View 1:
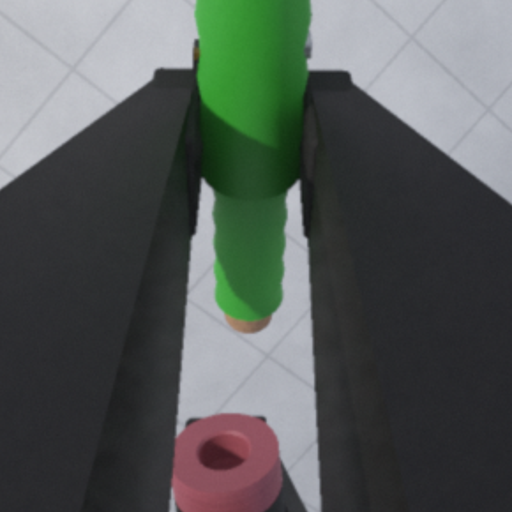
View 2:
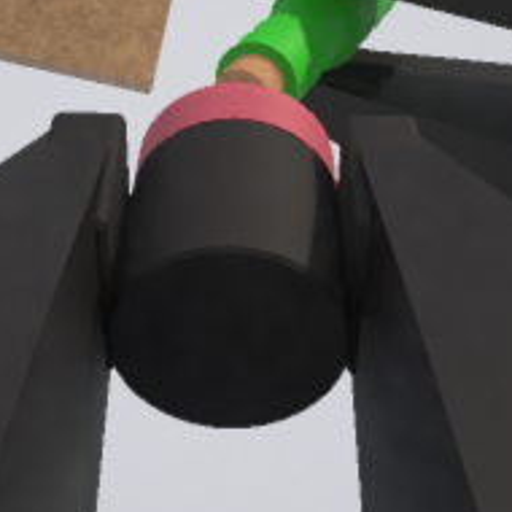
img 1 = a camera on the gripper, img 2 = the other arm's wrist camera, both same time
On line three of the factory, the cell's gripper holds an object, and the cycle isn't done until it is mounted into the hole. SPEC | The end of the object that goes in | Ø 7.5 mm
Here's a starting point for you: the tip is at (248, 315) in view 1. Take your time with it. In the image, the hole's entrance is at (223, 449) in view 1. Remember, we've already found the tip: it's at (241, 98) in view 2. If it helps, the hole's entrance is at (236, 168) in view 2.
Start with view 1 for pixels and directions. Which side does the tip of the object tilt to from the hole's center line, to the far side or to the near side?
Far side
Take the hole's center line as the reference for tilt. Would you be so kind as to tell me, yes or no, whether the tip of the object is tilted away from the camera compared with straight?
Yes
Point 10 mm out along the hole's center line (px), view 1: (217, 397)
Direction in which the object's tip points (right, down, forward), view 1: [0.00, 0.83, 0.55]
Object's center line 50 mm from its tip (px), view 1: (252, 28)
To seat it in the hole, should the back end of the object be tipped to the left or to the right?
left
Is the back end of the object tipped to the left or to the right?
right
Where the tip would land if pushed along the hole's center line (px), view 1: (262, 448)
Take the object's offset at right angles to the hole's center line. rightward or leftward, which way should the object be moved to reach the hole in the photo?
leftward
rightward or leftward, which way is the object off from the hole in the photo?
rightward
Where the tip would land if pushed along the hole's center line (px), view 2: (236, 223)
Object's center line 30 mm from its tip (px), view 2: (316, 23)
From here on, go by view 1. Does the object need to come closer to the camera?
No.
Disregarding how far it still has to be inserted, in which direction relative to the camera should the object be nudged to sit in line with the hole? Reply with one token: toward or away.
away
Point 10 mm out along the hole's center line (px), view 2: (238, 114)
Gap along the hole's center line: 24 mm
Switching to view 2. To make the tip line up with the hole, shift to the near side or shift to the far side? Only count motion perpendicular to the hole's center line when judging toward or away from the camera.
Near side
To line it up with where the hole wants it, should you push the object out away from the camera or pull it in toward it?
Pull in
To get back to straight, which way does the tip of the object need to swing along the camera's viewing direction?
Away from the camera
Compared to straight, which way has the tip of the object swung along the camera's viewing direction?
Toward the camera
